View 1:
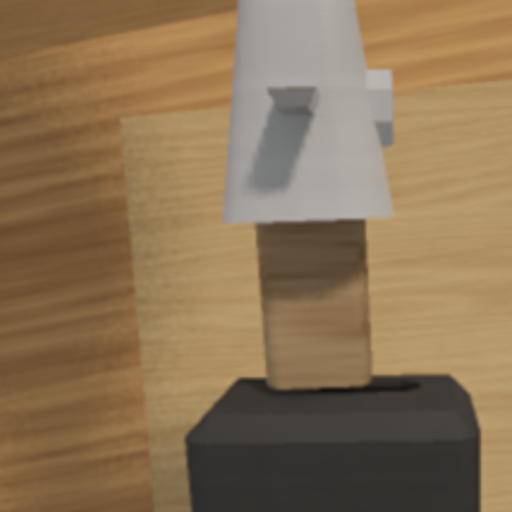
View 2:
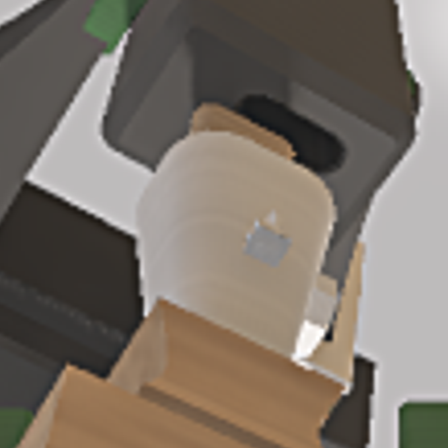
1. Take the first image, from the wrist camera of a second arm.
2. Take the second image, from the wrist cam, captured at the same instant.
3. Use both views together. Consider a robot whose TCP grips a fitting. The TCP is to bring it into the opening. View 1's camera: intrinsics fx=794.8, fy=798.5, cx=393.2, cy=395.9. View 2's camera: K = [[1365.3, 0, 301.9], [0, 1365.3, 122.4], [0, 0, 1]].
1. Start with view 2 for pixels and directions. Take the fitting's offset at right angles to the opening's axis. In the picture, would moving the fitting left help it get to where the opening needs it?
No
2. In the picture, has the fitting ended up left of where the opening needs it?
Yes
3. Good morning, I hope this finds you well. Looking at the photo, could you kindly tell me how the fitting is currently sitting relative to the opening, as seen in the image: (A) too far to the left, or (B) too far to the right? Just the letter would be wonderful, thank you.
A
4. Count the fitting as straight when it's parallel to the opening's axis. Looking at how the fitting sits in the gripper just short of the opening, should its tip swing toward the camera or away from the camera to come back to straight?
Its tip should swing 2° toward the camera.
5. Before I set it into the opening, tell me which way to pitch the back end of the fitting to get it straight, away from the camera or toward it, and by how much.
Away from the camera by 2°
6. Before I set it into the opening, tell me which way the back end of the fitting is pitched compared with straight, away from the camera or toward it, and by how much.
Toward the camera by 2°
